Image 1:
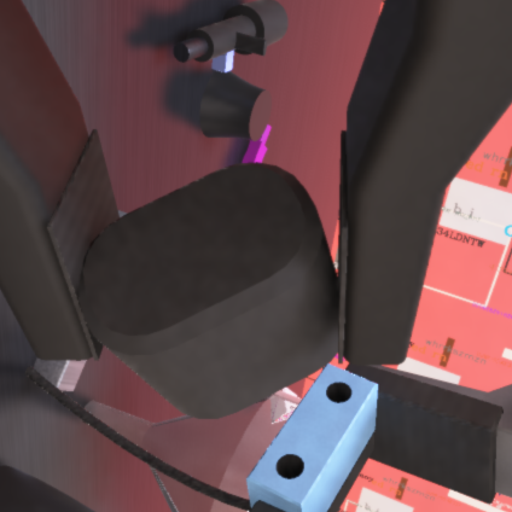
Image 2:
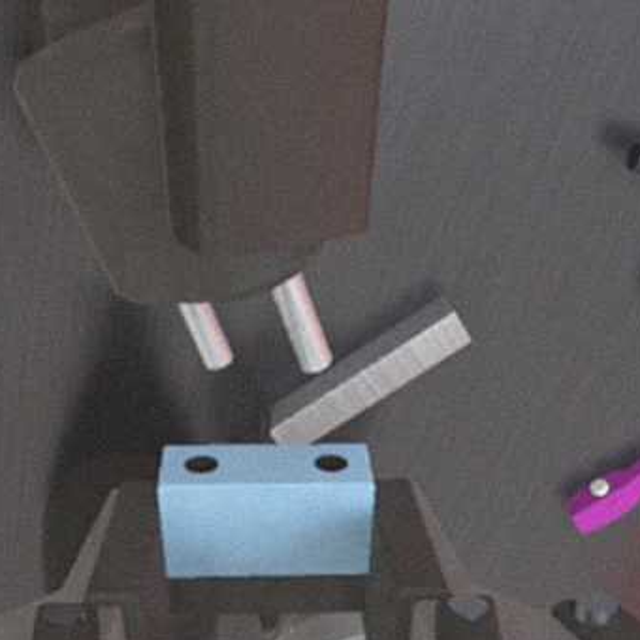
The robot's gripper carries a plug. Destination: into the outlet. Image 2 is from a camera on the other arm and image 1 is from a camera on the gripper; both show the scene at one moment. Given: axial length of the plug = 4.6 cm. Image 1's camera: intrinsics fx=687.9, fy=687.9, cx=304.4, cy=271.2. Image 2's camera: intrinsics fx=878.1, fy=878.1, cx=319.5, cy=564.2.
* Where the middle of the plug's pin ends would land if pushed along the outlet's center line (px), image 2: (268, 433)
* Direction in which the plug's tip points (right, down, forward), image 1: [0.18, 0.47, 0.86]
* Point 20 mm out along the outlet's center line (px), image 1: (313, 360)

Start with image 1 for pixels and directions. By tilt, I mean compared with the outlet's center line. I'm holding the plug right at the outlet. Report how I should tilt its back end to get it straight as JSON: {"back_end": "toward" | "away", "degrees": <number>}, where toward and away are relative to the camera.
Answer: {"back_end": "away", "degrees": 18}
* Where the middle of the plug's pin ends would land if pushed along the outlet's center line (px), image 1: (276, 407)
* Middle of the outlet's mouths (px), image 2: (266, 463)

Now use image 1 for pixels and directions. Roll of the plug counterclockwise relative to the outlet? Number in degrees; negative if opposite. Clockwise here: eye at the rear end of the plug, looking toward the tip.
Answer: -37
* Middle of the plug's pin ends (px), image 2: (267, 364)
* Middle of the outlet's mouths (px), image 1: (315, 427)

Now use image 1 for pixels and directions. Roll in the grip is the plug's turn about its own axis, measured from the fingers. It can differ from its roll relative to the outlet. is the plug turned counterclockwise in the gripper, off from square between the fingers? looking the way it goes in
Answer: yes
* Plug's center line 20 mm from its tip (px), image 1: (244, 327)
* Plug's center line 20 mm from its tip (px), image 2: (213, 235)

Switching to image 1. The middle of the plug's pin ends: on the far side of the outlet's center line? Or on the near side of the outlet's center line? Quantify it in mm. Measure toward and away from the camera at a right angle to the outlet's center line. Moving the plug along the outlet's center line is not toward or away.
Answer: 5.3 mm to the far side

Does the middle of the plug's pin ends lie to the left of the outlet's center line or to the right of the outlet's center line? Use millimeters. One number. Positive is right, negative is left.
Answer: -7.3

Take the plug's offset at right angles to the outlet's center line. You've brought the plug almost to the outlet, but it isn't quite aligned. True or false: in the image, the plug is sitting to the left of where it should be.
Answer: True
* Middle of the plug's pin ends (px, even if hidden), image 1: (272, 370)
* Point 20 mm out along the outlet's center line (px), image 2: (264, 334)
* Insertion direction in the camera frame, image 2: [-0.02, 0.79, 0.61]

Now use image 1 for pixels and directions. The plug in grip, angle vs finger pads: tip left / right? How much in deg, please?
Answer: 9° right
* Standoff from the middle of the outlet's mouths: 11.4 mm
